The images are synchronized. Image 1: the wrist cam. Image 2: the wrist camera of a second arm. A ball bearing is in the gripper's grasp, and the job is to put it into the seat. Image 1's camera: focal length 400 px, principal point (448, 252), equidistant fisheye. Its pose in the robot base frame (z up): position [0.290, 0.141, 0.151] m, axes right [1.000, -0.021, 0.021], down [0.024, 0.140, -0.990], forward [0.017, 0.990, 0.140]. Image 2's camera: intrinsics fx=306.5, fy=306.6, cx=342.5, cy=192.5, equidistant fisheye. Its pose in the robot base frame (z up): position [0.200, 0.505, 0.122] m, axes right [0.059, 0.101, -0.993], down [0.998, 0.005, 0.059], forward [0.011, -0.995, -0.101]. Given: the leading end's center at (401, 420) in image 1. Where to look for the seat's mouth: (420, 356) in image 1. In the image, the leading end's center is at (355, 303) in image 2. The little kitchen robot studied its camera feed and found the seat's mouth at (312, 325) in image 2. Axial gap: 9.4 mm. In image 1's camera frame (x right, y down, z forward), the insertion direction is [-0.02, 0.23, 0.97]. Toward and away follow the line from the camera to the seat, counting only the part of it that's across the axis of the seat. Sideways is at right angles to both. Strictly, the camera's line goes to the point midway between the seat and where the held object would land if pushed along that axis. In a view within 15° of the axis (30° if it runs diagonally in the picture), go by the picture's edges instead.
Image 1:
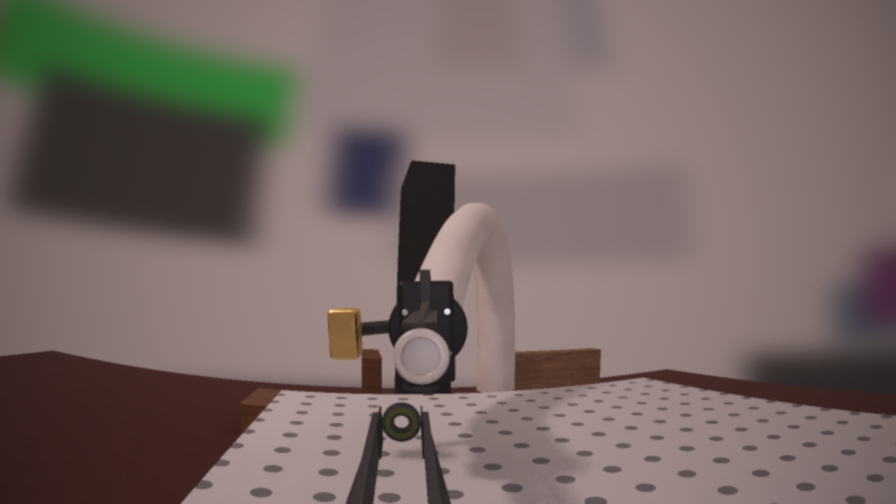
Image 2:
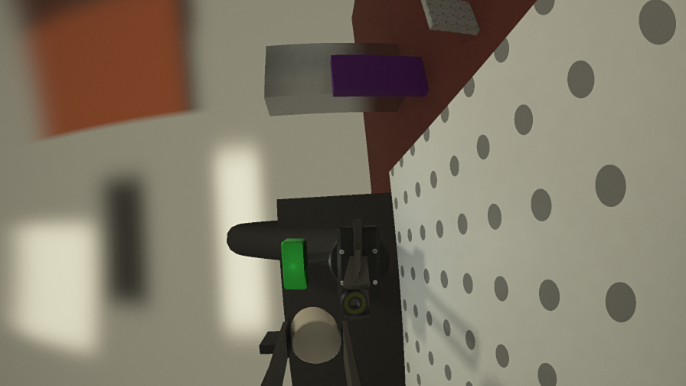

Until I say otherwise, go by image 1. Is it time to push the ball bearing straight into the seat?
Not yet. Swing the ball bearing's tail end 4° left, pivoting on its leading end. Shift the ball bearing 0.8 cm right and 2.9 cm up in the image. Then guide it straight in.
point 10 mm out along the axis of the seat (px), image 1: (419, 357)
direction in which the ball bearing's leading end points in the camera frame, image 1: [-0.09, 0.24, 0.97]
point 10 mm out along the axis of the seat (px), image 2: (310, 318)
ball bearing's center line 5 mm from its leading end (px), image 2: (353, 301)
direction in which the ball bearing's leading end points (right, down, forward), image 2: [0.20, -0.06, -0.98]
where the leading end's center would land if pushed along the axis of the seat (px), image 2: (358, 308)
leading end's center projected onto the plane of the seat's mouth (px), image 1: (403, 417)
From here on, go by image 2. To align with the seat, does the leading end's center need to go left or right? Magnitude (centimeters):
left, 3.0 cm
